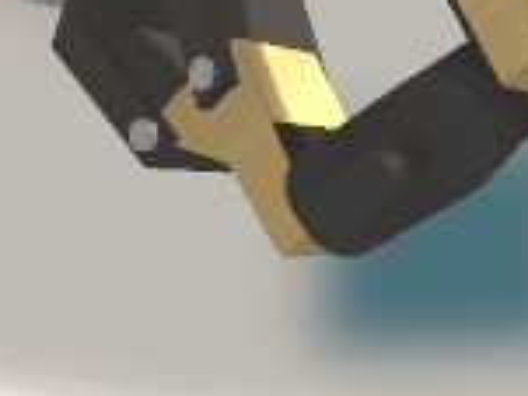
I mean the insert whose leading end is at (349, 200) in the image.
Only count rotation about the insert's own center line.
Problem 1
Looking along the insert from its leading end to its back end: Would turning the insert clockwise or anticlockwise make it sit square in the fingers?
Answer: Anticlockwise
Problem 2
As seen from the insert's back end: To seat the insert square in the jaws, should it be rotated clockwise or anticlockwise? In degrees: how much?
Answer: Clockwise, 5°
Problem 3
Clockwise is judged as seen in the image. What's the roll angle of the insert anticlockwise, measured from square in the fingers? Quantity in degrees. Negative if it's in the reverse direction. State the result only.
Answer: -5
